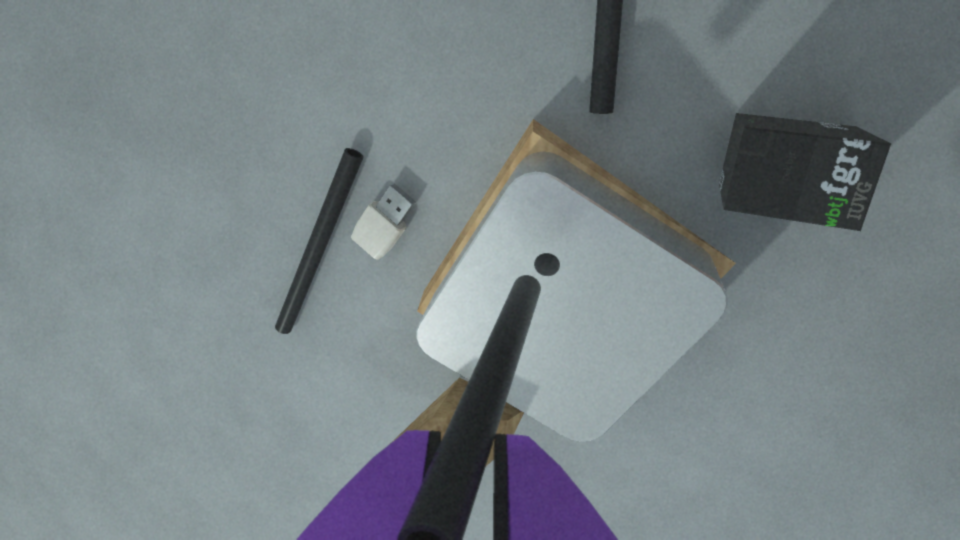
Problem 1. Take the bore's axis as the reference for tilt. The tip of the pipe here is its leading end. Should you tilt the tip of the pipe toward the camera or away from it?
toward
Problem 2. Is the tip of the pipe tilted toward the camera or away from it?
away
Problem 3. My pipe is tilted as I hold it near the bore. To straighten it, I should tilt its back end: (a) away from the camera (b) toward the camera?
a
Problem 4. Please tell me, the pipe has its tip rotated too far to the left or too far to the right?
Too far to the right.
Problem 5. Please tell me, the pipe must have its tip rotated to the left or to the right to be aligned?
To the left.
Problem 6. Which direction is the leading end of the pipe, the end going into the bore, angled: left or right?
right
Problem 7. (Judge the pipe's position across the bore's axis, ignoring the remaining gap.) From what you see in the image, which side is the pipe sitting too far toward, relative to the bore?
The left
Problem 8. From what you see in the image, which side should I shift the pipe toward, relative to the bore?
The right
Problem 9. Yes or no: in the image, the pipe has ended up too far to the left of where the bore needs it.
Yes
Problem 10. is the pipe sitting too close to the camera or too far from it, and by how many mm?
too close to the camera, 3 mm
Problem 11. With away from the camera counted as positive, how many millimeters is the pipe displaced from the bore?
-3 mm
